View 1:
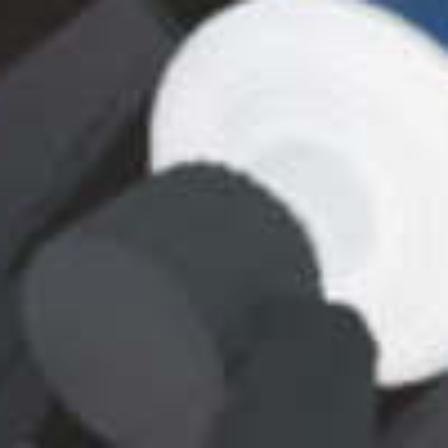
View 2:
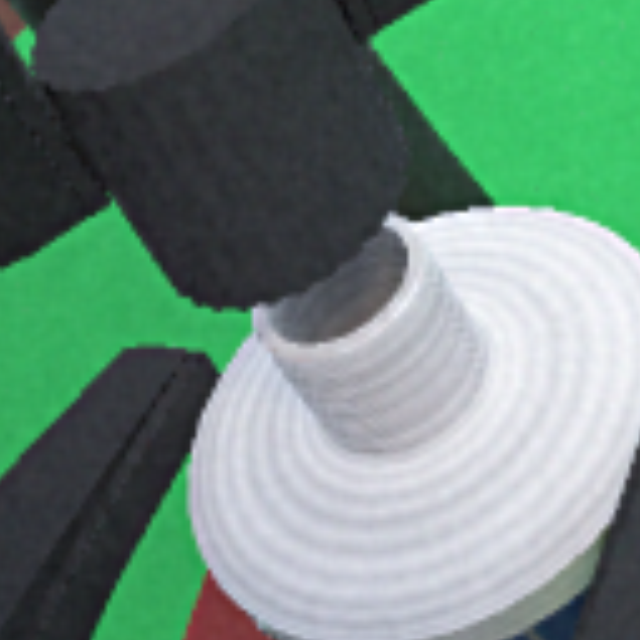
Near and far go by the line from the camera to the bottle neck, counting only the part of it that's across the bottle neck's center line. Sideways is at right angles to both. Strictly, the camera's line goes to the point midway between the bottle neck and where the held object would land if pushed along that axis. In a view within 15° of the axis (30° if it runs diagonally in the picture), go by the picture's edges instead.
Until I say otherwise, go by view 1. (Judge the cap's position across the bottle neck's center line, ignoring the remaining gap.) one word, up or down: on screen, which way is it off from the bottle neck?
up

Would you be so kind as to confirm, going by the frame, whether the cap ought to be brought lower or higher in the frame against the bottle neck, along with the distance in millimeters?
Lower, 1 mm

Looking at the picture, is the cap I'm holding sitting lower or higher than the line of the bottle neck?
higher
